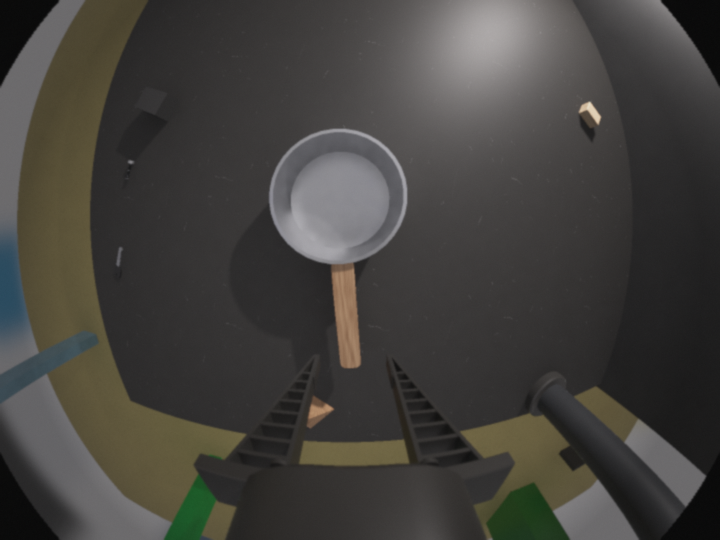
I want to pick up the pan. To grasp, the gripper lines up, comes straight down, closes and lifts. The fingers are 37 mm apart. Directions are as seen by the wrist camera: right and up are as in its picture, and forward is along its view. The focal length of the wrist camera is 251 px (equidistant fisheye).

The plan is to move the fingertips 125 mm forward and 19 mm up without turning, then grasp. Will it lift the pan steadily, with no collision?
No
